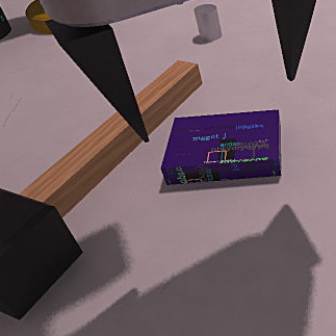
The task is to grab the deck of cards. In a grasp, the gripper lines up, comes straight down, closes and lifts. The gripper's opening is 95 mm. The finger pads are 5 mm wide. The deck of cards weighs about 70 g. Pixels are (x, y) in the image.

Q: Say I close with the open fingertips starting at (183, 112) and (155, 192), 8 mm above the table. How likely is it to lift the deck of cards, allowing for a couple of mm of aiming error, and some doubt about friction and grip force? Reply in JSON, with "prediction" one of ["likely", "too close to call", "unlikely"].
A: {"prediction": "too close to call"}
